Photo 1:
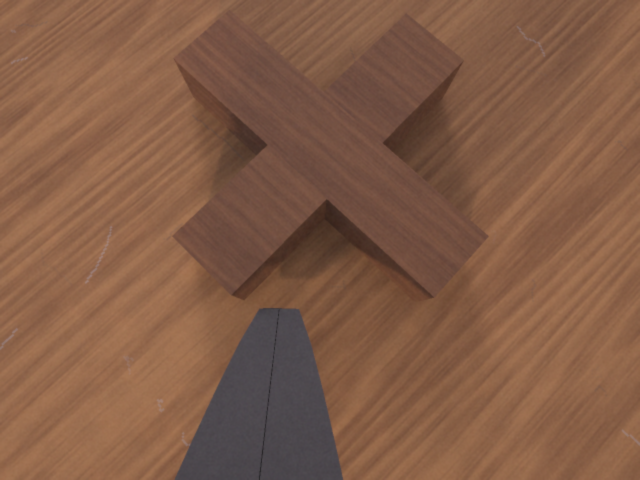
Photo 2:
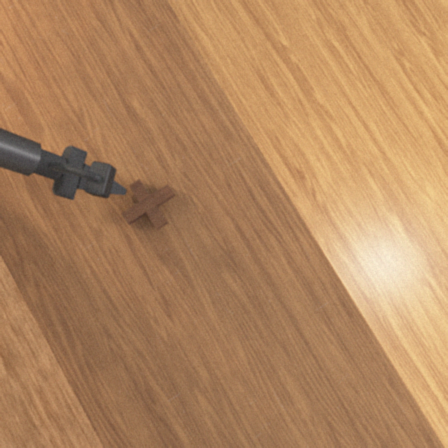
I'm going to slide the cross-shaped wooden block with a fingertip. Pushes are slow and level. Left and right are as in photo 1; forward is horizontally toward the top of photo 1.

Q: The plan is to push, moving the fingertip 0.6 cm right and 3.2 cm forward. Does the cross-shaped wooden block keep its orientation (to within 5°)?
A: No
